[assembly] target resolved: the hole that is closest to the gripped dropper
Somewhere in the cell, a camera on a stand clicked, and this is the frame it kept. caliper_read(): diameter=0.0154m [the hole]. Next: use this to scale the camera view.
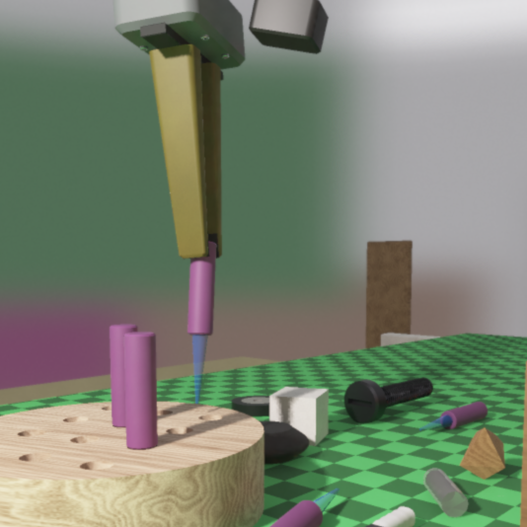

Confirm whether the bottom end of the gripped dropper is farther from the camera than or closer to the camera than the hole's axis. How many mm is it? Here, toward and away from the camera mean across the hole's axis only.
Hard to tell from this view: probably between 4.0 mm farther and 16.0 mm farther. A closer look or another angle would help.

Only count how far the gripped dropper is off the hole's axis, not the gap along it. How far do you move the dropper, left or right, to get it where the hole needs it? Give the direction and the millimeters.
8.4 mm right

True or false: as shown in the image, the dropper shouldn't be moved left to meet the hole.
True

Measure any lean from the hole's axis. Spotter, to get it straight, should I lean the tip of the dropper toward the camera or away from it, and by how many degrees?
Away from the camera, 9°

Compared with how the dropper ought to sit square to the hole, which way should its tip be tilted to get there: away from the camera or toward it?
Away from the camera

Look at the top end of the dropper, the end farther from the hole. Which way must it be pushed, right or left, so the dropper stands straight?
Left

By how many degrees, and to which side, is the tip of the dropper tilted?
3° to the left
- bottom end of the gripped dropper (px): [197, 403]
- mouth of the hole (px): [210, 417]
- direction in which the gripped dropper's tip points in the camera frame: [-0.03, 1.00, -0.06]
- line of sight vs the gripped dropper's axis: 87°
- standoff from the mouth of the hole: 7.2 mm
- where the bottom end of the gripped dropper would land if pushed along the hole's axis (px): [197, 415]
